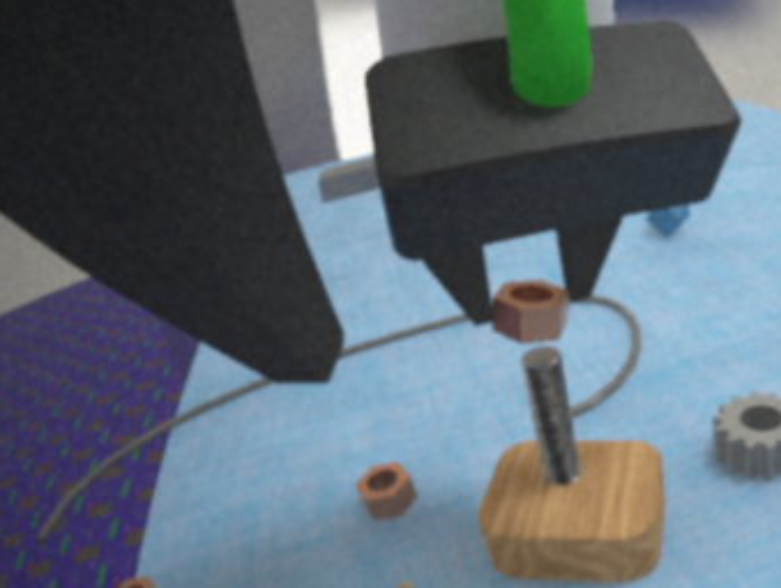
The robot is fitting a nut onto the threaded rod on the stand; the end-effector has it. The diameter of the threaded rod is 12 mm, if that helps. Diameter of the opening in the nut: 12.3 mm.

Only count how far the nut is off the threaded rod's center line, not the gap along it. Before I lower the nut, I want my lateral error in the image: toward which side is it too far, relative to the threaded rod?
The left.

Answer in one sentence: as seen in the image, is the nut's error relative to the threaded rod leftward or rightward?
Its error is leftward.

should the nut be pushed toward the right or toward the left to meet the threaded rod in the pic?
toward the right

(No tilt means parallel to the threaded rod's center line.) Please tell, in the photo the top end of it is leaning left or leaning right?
right

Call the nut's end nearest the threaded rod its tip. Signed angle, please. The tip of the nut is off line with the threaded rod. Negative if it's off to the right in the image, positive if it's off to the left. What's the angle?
11°

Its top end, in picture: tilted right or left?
right

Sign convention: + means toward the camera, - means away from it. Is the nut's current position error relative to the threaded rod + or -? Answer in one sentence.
The error is -.
